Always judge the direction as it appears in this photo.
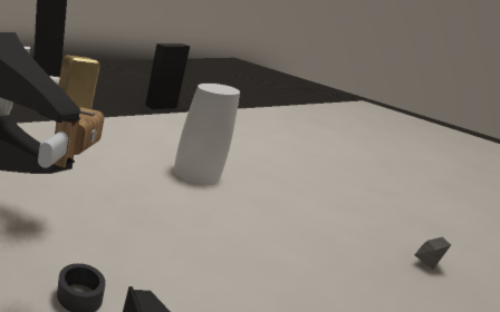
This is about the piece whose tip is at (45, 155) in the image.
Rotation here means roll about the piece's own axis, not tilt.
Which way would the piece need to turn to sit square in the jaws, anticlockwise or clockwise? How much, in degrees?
1° anticlockwise
